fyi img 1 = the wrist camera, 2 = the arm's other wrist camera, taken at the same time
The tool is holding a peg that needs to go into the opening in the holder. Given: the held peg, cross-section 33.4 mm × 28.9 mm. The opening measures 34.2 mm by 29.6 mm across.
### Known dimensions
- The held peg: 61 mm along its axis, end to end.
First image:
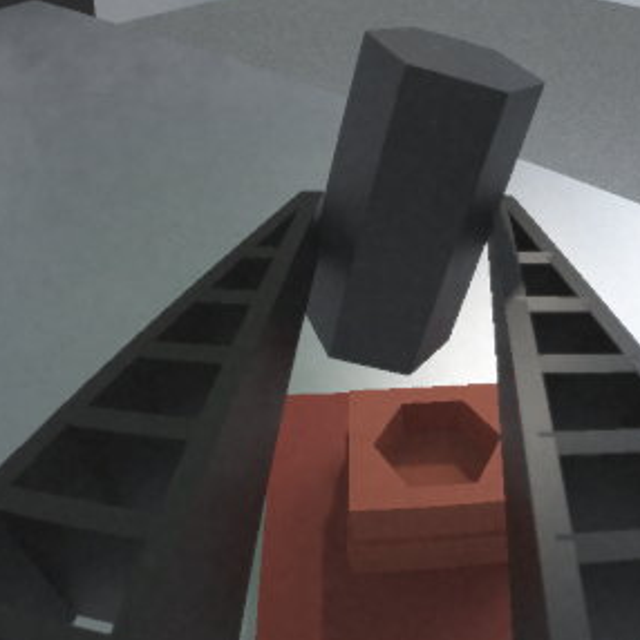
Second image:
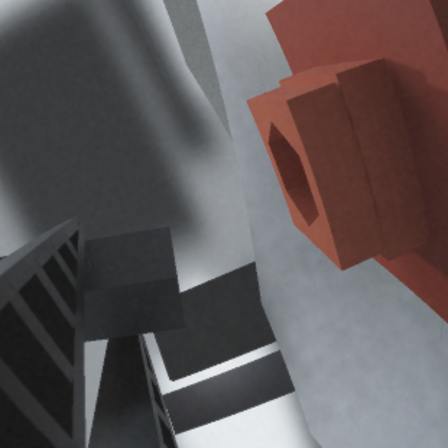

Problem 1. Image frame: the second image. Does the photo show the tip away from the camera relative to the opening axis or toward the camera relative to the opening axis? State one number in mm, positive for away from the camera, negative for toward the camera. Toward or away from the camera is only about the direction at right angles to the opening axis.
2.7
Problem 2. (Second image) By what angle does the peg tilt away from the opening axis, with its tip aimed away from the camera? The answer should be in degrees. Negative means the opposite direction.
5
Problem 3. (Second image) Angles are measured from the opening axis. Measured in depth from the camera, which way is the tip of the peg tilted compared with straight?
Away from the camera
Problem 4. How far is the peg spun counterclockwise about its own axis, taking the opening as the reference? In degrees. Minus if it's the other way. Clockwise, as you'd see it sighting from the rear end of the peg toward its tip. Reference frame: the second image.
-6
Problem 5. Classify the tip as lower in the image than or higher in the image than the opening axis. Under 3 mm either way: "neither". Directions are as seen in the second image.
lower
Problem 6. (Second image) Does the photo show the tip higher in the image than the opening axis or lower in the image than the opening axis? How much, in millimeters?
lower, 14.2 mm
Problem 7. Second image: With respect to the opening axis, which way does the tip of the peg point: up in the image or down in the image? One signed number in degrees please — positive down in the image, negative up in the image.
14
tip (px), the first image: [375, 323]
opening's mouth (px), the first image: [437, 441]
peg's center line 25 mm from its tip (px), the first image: [403, 227]
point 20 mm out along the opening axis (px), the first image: [438, 388]
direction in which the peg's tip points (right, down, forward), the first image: [-0.29, 0.84, 0.46]
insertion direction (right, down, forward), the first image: [-0.03, 0.86, 0.51]
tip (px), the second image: [177, 276]
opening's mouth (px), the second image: [291, 175]
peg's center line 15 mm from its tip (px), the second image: [128, 284]
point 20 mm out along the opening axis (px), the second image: [230, 201]
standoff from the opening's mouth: 43.3 mm
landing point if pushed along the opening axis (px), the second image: [309, 220]
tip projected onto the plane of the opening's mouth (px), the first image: [383, 450]
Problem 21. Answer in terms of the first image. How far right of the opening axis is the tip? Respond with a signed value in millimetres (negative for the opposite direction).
-14.2
